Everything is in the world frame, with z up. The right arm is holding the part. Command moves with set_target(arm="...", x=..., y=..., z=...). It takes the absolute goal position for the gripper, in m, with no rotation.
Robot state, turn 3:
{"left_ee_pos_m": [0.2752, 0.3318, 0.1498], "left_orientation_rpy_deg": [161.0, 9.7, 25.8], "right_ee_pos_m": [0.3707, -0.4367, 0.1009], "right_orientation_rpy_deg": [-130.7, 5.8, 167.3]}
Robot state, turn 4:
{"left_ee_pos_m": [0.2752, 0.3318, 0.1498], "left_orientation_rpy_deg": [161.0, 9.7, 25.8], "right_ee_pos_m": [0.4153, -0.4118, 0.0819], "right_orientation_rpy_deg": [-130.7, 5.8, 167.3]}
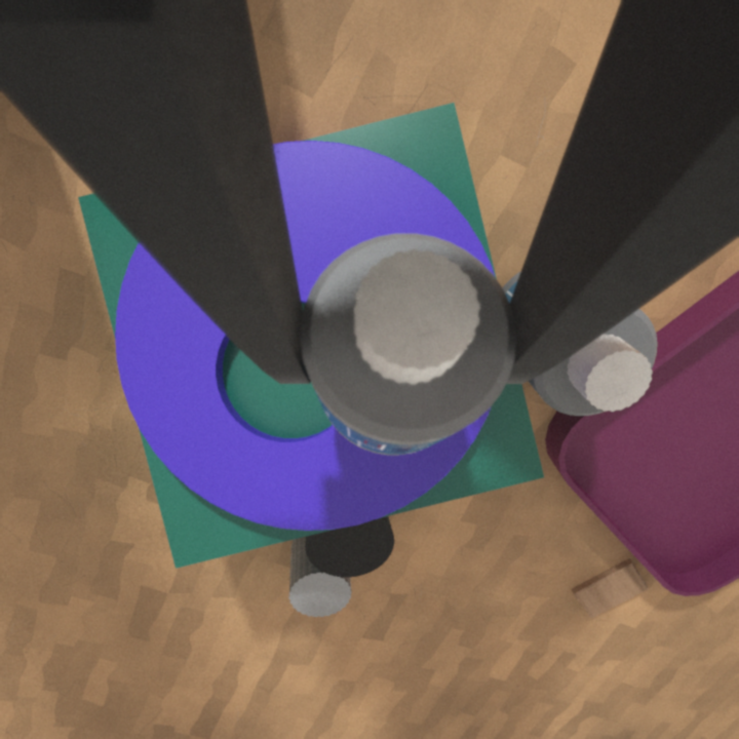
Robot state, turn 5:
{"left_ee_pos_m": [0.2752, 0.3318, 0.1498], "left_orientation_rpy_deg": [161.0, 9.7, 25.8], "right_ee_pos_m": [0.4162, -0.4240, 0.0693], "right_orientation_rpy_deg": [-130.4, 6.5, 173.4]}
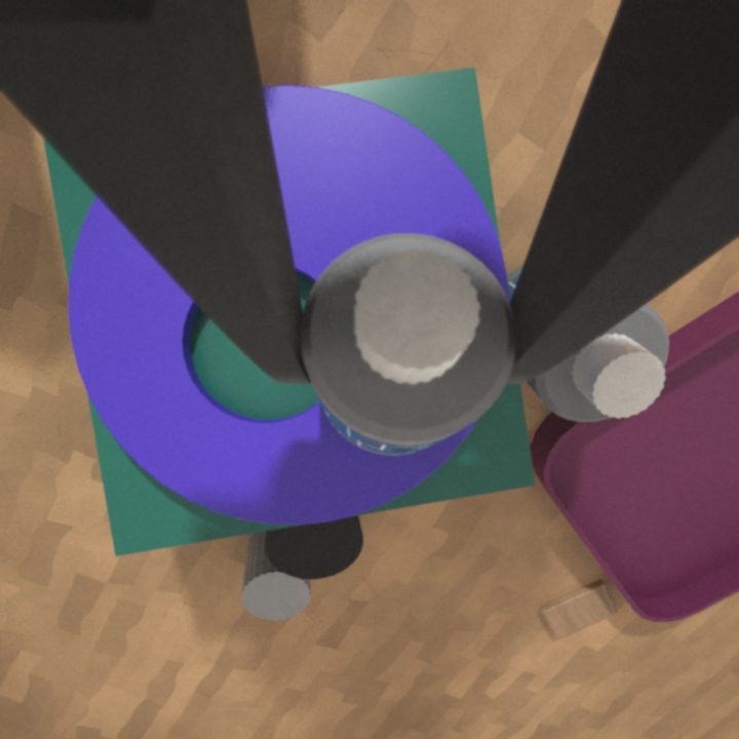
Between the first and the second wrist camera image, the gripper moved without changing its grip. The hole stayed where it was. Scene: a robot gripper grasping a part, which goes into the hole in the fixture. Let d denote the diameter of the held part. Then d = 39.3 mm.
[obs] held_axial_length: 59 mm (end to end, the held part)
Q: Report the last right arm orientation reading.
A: [-130.4, 6.5, 173.4]
